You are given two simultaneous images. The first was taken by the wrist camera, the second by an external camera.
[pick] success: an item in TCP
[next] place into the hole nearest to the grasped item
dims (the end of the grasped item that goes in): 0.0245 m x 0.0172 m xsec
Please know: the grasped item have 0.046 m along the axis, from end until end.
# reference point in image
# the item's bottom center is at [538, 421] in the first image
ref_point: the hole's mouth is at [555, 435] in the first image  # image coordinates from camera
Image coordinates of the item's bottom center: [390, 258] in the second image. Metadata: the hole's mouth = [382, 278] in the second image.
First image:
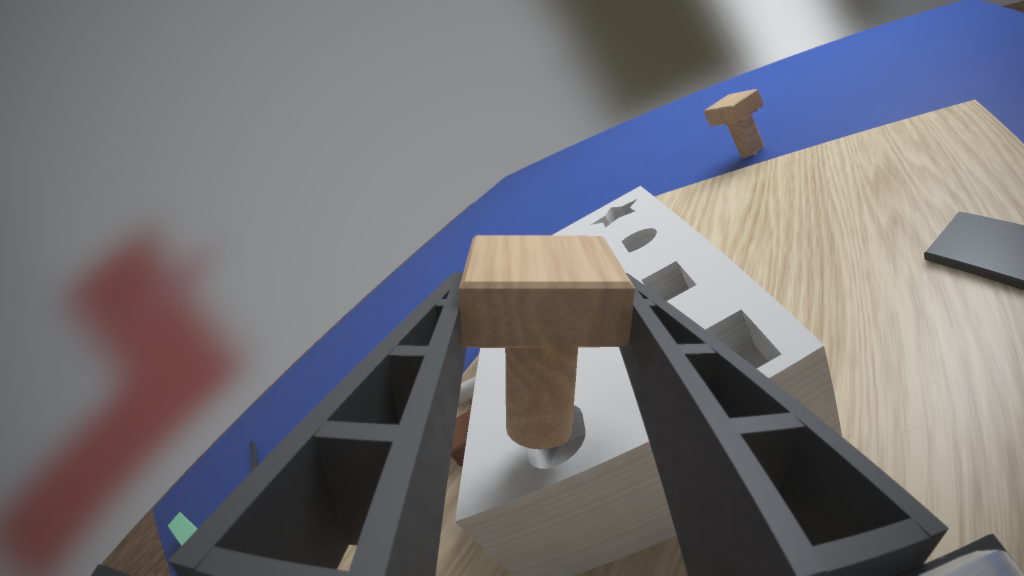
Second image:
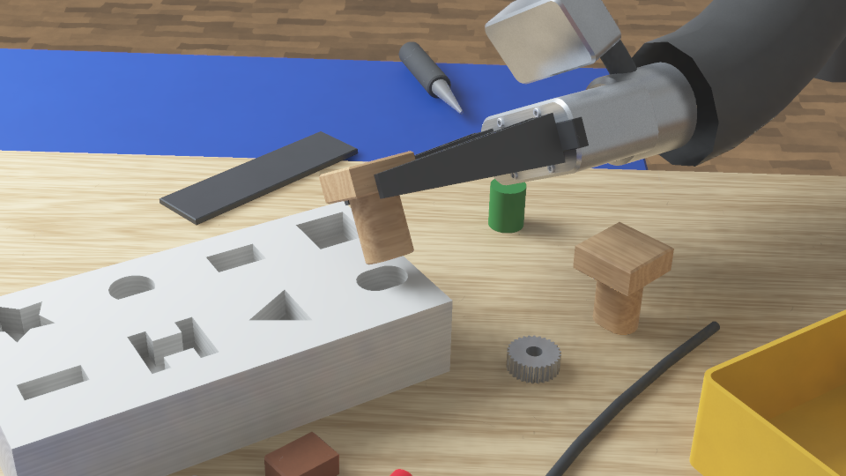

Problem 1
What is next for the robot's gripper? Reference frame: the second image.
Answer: Swing the item's top 15 degrees to the right and 28 degrees nearer to the camera, pivoting on its bottom. Move the item 3.9 mm to the left and 2.1 mm nearer to the camera. Then push it straight in.
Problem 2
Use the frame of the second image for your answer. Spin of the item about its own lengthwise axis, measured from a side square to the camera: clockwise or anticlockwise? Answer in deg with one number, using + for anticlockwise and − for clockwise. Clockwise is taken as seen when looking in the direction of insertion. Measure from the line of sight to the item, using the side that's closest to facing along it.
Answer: 26
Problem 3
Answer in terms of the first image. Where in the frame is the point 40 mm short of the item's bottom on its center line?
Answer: [542, 281]
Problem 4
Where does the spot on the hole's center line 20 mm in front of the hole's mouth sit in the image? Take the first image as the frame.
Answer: [519, 385]
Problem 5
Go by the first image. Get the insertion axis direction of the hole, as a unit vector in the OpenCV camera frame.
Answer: [0.52, 0.79, 0.32]
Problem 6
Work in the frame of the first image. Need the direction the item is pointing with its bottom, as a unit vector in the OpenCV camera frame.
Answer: [0.00, 0.92, 0.39]
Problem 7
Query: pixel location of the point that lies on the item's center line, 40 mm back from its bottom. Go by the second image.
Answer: [368, 175]
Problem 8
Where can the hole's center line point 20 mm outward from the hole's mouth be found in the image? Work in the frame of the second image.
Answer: [382, 242]
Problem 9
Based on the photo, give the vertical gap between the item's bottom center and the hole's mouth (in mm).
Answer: 9.9 mm
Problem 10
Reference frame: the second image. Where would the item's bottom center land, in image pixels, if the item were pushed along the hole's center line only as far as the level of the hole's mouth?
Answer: [390, 275]
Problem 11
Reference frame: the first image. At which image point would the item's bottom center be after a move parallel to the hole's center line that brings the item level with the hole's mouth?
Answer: [556, 445]
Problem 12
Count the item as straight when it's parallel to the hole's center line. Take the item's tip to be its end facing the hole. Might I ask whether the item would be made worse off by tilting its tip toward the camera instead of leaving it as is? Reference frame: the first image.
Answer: No
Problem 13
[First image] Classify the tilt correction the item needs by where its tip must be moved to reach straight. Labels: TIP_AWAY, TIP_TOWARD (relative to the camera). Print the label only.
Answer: TIP_TOWARD
